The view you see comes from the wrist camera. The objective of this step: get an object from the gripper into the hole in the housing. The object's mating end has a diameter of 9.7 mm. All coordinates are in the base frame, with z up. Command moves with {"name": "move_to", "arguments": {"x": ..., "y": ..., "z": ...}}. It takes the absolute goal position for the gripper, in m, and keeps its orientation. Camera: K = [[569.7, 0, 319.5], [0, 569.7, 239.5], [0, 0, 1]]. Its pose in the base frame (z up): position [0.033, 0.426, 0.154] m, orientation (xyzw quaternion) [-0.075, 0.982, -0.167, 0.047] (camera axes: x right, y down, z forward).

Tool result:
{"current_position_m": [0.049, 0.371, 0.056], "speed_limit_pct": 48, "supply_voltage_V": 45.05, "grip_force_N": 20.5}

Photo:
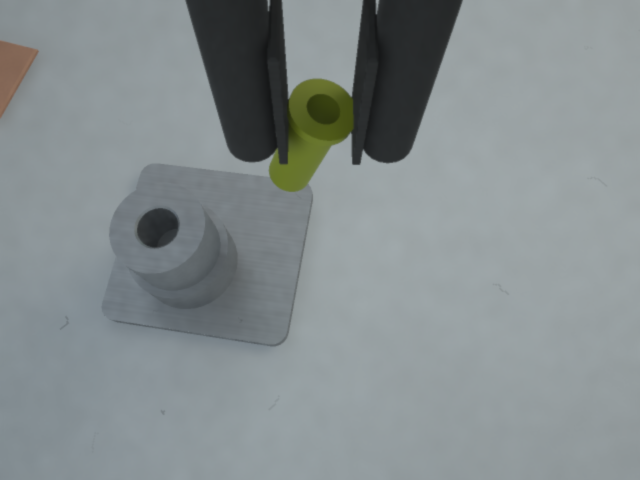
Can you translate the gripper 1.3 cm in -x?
{"name": "move_to", "arguments": {"x": 0.036, "y": 0.371, "z": 0.056}}
